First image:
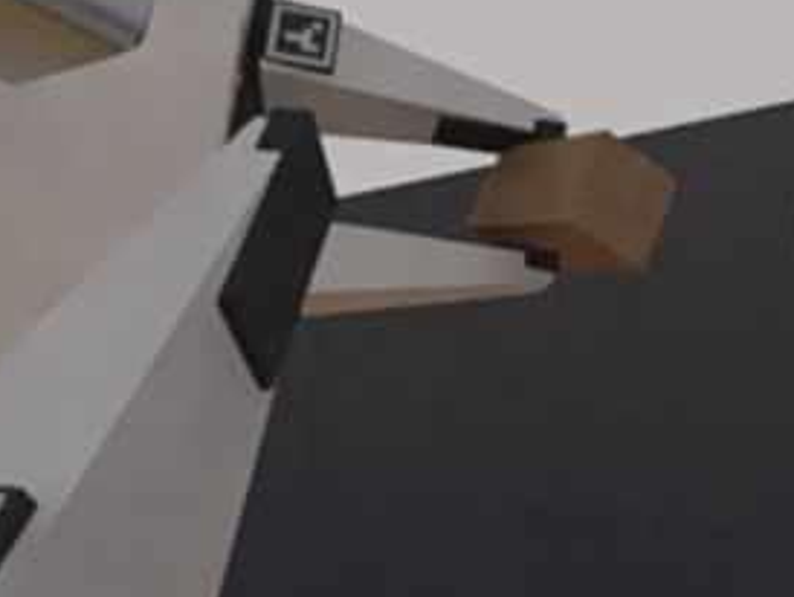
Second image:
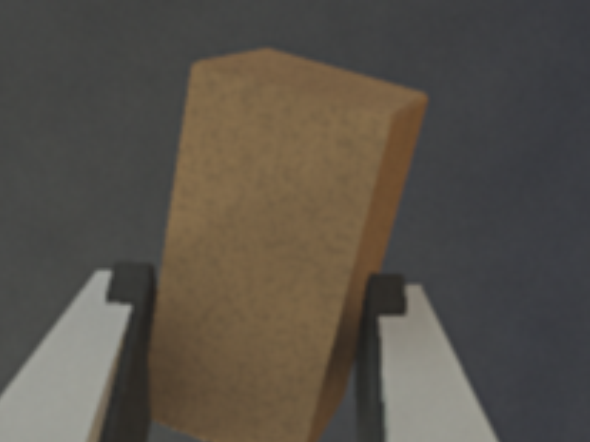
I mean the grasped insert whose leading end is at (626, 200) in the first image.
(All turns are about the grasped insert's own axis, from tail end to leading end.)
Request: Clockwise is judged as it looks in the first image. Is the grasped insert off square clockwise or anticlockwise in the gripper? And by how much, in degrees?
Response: 17° clockwise

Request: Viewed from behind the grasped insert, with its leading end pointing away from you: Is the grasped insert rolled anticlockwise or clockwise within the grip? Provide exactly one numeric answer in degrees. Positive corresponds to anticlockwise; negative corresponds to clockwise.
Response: 17

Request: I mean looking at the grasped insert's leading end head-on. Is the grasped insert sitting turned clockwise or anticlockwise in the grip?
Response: clockwise

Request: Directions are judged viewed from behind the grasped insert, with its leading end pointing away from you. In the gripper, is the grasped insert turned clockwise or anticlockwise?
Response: anticlockwise
